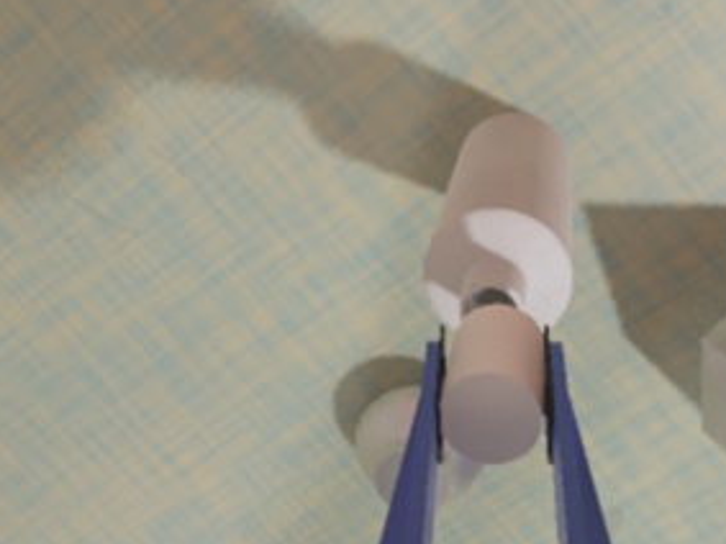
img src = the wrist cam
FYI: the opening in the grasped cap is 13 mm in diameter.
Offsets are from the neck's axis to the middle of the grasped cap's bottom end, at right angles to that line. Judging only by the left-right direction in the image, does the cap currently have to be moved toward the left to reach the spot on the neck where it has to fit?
Yes
